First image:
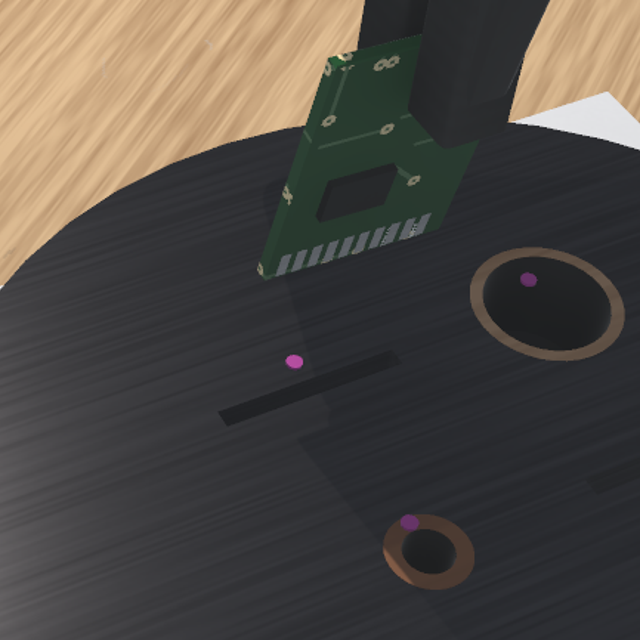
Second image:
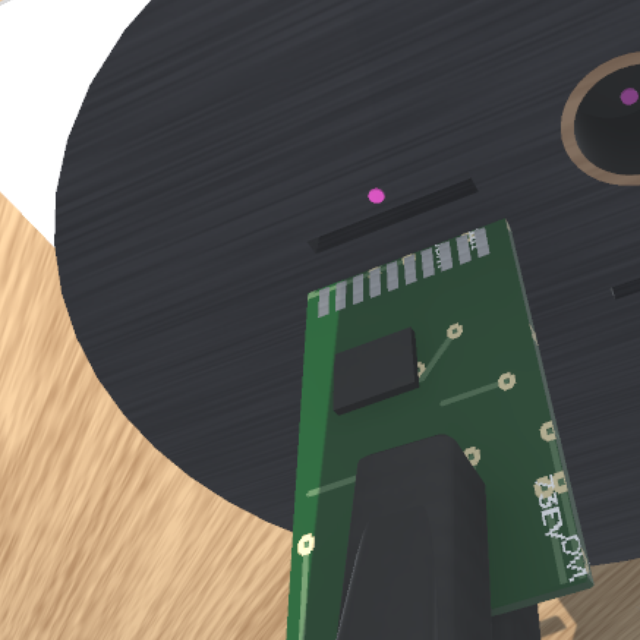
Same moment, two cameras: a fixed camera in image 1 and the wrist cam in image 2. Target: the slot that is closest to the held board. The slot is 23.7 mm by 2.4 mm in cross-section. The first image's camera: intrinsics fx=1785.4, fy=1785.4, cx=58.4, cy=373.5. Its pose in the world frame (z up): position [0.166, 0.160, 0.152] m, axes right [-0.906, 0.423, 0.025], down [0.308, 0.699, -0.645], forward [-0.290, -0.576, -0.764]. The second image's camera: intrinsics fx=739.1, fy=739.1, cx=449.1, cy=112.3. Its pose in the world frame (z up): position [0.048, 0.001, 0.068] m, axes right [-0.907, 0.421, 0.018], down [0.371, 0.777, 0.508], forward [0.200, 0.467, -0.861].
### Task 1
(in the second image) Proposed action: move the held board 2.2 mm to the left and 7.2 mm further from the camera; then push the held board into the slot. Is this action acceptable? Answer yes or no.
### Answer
No. Tilt the held board's back end 5° to the left and 6° nearer to the camera, pivoting on its leading end. Then make that move, and guide it straight in.
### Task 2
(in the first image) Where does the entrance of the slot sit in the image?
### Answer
(311, 387)
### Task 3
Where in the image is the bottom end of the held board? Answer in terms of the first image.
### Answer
(349, 250)
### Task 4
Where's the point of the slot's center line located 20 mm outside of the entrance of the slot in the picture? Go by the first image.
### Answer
(335, 269)
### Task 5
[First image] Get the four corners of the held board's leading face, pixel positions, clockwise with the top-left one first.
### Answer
(256, 270), (431, 219), (438, 230), (263, 281)
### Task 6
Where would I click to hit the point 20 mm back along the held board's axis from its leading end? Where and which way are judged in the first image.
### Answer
(396, 131)
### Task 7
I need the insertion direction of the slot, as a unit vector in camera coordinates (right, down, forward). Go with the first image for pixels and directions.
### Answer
[-0.03, 0.64, 0.76]
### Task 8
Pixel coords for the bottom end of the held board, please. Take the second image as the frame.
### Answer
(407, 259)
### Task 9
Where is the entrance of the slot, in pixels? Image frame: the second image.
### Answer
(391, 217)
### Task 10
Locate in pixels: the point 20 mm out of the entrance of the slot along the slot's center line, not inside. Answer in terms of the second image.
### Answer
(381, 336)
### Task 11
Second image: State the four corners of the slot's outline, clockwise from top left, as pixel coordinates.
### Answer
(306, 241), (471, 177), (478, 191), (315, 254)
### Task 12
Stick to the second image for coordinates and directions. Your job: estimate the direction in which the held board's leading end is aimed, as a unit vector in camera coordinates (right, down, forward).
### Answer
[-0.10, -0.59, 0.80]
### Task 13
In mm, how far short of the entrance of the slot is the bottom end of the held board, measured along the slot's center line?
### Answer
15.9 mm
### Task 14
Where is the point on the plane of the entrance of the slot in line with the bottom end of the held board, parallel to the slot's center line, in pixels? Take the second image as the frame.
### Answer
(411, 172)
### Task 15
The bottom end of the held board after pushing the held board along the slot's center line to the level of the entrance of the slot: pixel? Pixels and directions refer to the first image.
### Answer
(329, 342)
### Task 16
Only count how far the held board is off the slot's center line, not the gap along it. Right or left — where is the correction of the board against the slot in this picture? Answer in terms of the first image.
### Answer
Left
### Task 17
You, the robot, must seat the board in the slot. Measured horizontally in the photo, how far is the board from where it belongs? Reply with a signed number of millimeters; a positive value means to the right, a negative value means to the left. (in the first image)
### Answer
+1.0 mm
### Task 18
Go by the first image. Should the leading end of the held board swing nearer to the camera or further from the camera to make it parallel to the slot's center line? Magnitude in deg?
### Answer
nearer, 5°
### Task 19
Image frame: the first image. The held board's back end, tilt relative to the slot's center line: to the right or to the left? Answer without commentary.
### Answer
right
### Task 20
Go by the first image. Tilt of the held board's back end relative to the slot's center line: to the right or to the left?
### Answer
right
